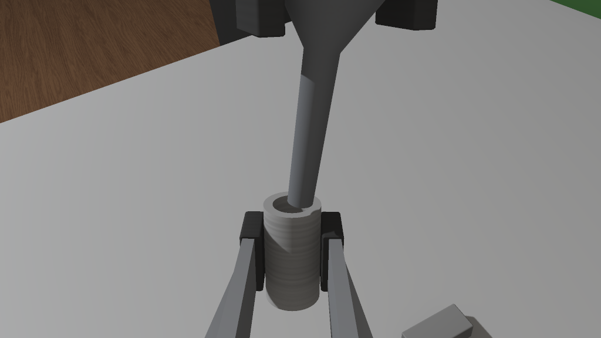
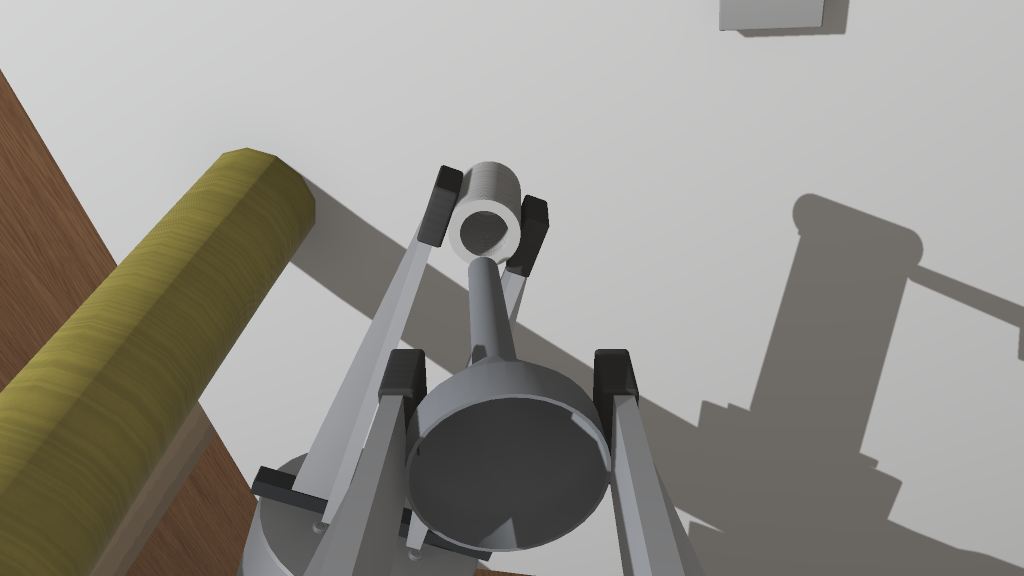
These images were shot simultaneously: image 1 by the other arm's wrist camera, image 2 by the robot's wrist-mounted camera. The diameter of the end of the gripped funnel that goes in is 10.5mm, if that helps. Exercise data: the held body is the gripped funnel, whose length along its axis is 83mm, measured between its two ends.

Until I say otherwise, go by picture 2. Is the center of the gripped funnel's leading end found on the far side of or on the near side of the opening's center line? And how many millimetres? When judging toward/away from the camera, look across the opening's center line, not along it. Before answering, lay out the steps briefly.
Picture 2: tip at (483, 270), opening at (484, 234)
Picture 1: tip at (300, 201), opening at (292, 203)
Let g be the gap along the axis, d the offset away from picture 2's camera, and s the offset to the right in picture 2
s ≈ 0.8 mm
In picture 2 it looks 10.0 mm out along the axis: 0.36 g + 0.93 d = 10.0
In picture 1 it looks 0.7 mm out along the axis: 0.89 g - 0.44 d + 0.09 s = 0.7
Solving: g = 5.1 mm, d = 8.8 mm
Answer: far side, 8.8 mm

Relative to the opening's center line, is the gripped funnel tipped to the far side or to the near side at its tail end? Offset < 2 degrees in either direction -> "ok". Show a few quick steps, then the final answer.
Tip at (483, 270)
50 mm back along its center line: (496, 376)
If it were straight, that would be at (473, 360)
The difference has a component of 13.4 px to the far side
At about 3.9 px/mm, that's 13.4 / 3.9 = 3.4 mm
Its tail end leans asin(3.4 / 50) = 4° that way, so its tip points to the near side
Answer: far side

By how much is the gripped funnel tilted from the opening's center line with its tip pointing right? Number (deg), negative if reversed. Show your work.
Tip at (483, 270)
50 mm back along its center line: (496, 376)
If it were straight, that would be at (473, 360)
The difference has a component of 25.0 px right
At about 4.5 px/mm, that's 25.0 / 4.5 = 5.6 mm
Its tail end leans asin(5.6 / 50) = 6° that way, so its tip points left
Answer: -6
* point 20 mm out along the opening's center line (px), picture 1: (292, 149)
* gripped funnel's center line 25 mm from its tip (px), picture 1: (310, 130)
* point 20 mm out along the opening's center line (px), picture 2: (481, 262)
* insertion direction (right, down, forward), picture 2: [0.01, -0.41, 0.91]
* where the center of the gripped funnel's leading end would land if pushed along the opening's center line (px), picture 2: (484, 263)
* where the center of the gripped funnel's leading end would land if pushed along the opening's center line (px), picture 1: (300, 215)
